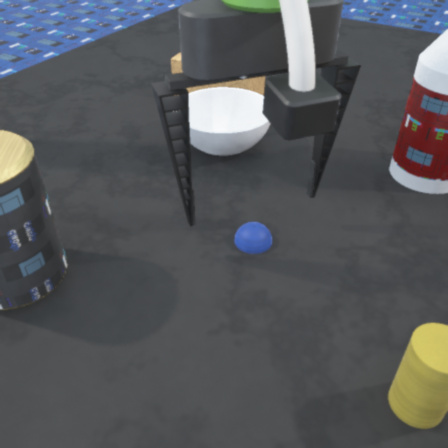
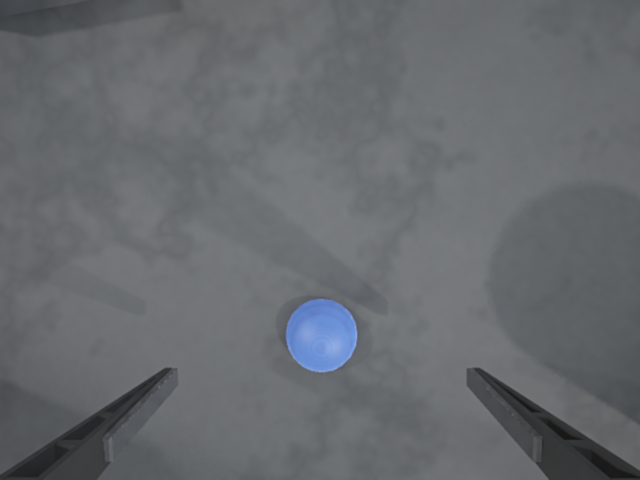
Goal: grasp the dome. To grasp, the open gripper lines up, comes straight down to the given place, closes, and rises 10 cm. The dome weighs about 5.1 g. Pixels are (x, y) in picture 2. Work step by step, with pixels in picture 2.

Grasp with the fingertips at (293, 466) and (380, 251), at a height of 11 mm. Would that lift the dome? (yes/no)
Way in: clear.
The fingers overlap it by 5 mm from their tips.
They meet a corner or a slope.
That's too steep for friction to hold.
Answer: no
